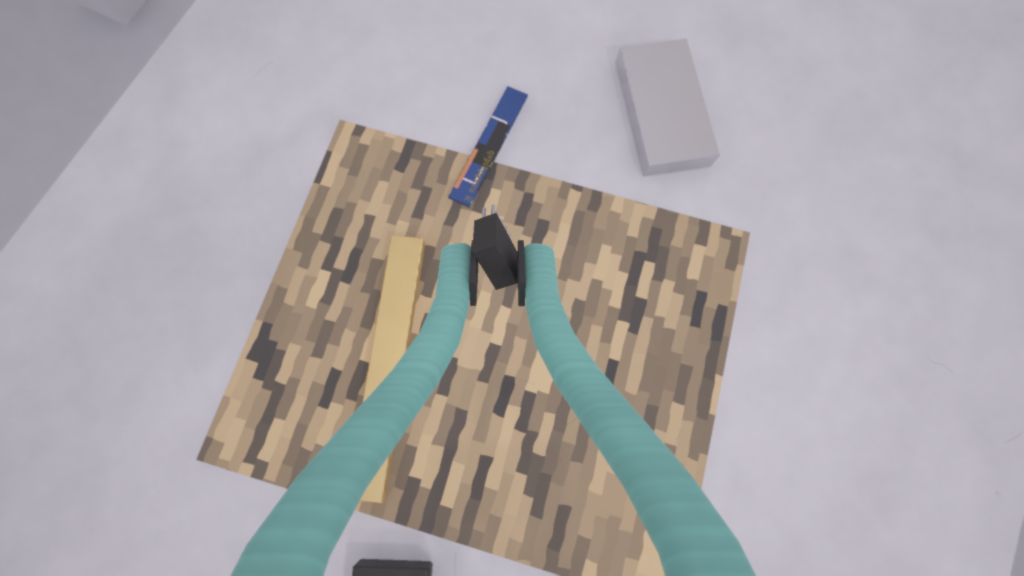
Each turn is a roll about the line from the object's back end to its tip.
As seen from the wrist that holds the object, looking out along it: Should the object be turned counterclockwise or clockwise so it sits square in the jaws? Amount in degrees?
Clockwise, 24°
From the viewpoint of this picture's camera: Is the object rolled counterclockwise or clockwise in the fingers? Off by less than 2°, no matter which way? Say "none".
Counterclockwise
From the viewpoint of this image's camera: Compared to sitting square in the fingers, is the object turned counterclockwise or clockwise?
Counterclockwise
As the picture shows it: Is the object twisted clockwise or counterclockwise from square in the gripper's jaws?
Counterclockwise
